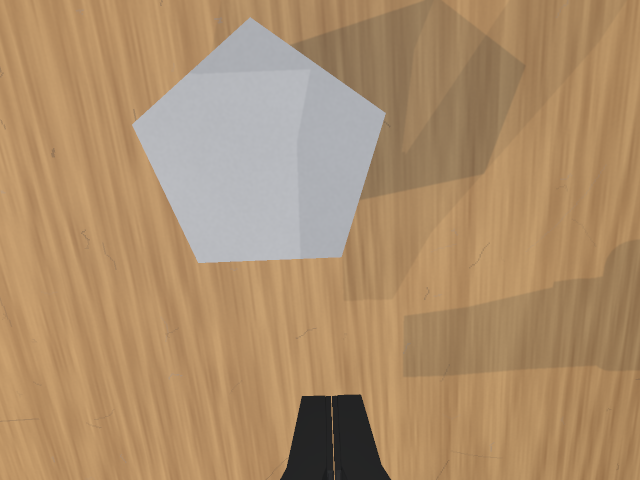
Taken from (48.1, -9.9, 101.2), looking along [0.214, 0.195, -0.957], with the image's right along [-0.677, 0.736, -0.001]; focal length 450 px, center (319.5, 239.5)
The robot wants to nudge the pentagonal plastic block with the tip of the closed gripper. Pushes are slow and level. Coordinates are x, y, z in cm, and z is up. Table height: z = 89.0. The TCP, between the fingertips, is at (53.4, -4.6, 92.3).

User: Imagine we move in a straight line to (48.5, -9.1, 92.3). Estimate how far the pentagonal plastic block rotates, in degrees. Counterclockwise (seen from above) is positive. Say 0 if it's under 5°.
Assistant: 33
